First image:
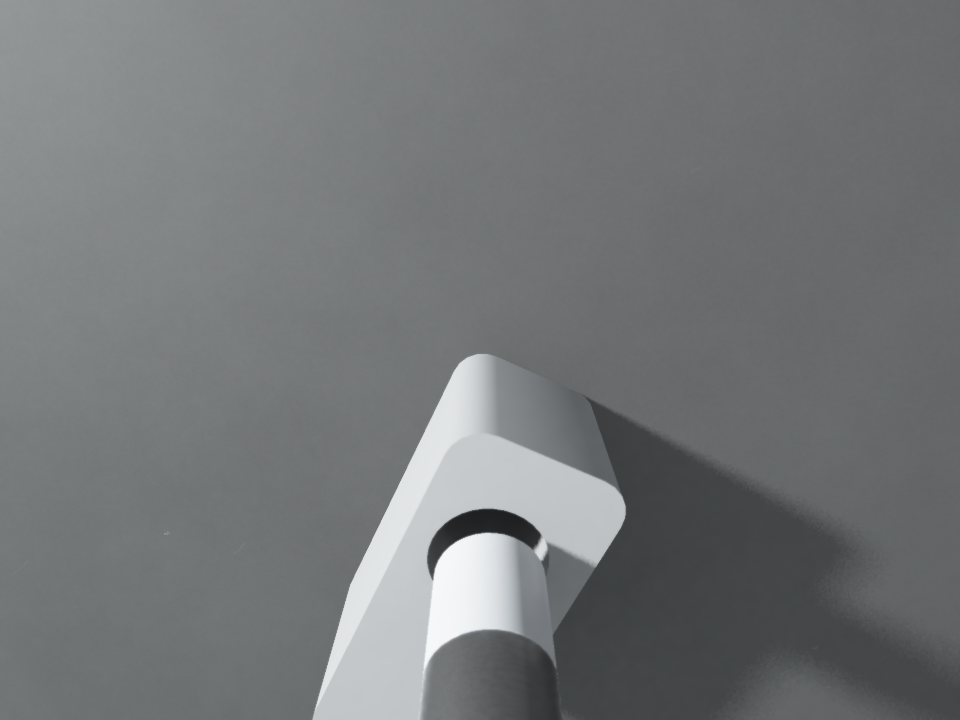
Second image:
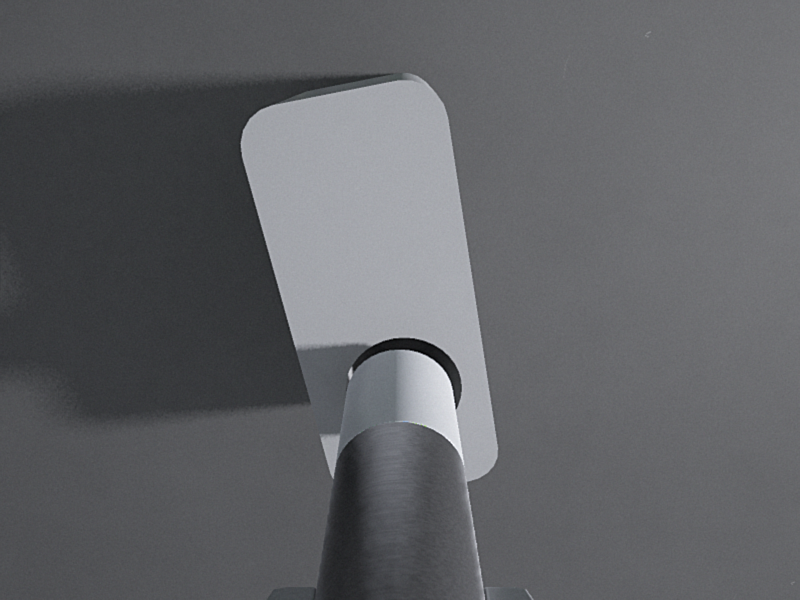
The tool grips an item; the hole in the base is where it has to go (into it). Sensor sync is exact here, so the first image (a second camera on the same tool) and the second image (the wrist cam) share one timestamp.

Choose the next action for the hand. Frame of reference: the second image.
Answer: It's lined up and straight, so guide it straight in.
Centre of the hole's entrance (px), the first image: [488, 561]
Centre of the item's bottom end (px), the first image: [489, 578]
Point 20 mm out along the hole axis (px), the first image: [488, 636]
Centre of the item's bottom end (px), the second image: [399, 396]
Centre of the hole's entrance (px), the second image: [404, 389]
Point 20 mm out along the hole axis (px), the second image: [404, 448]
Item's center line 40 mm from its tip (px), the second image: [399, 547]
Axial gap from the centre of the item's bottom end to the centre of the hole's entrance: 3.8 mm
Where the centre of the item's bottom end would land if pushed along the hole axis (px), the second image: [399, 386]
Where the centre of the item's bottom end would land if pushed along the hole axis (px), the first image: [489, 566]

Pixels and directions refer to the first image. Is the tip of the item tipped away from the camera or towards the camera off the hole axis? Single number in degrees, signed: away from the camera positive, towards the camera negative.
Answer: 0
